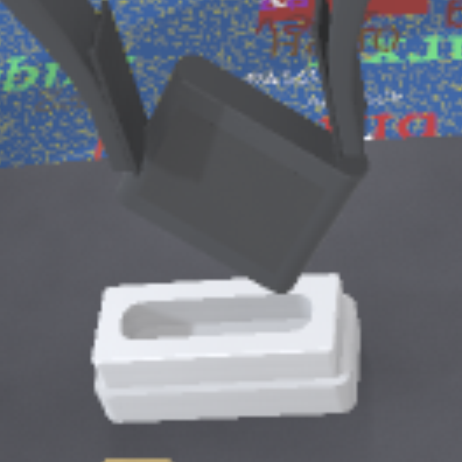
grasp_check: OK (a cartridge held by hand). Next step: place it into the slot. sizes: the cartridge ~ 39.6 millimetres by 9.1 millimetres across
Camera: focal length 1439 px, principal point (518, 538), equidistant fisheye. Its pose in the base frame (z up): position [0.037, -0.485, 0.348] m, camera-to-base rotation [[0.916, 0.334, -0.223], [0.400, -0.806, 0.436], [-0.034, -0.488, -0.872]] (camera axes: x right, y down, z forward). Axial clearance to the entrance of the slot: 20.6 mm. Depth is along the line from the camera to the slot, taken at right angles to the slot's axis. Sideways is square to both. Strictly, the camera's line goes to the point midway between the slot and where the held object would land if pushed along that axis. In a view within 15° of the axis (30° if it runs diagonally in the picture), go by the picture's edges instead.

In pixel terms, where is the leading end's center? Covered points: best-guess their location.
(206, 236)
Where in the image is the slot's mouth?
(214, 316)
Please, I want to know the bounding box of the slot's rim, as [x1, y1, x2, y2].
[121, 293, 311, 339]
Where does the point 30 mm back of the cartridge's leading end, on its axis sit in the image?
(262, 133)
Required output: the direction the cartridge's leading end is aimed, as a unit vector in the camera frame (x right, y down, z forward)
[-0.49, 0.47, 0.74]
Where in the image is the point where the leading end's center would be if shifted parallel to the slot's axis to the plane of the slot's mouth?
(226, 302)
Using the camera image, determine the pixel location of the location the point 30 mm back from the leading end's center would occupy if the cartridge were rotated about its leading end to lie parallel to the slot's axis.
(172, 127)
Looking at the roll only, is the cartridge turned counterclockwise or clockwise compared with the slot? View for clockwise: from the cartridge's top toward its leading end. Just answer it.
clockwise
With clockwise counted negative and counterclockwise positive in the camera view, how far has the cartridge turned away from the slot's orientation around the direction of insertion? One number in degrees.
-17°
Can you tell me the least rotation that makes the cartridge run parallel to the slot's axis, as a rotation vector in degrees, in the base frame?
[15, -27, 0]
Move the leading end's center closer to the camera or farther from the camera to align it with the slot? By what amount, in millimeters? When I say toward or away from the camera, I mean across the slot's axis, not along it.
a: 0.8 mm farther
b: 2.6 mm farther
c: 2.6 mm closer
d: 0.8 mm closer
c
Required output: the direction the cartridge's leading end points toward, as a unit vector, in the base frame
[-0.46, -0.25, -0.85]
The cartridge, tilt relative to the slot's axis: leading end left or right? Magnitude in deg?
left, 30°
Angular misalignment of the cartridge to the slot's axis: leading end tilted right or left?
left
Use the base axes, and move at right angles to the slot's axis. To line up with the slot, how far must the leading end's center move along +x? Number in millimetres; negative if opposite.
-0.5
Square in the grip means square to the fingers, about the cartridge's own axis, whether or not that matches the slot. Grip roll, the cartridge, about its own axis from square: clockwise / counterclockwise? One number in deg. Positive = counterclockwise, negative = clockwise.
-17
